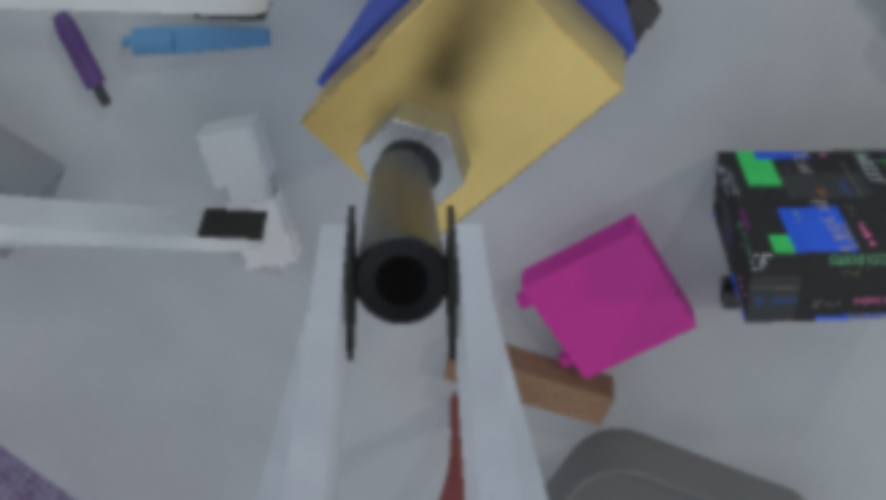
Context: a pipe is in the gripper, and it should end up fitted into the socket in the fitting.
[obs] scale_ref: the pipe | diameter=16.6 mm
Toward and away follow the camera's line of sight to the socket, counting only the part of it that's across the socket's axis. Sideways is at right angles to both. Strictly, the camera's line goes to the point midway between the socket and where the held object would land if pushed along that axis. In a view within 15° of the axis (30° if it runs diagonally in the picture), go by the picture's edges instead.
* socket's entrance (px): [409, 168]
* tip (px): [400, 178]
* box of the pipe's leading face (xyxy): [370, 149, 429, 207]
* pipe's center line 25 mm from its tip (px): [400, 195]
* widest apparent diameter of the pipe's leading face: 59 px
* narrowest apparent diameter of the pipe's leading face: 58 px
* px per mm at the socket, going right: 3.4
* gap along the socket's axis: 12.1 mm
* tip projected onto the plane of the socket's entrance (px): [409, 157]
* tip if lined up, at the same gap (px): [400, 189]
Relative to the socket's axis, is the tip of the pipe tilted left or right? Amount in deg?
4 deg left
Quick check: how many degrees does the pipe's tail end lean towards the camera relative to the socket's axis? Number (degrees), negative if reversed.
+25
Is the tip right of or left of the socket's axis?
left
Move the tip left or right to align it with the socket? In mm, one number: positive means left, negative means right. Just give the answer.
-1.4
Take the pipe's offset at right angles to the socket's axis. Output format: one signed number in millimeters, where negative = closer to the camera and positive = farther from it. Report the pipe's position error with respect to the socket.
-3.4
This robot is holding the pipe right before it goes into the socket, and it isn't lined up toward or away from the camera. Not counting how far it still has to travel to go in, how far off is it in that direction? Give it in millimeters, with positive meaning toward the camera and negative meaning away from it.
+3.4 mm
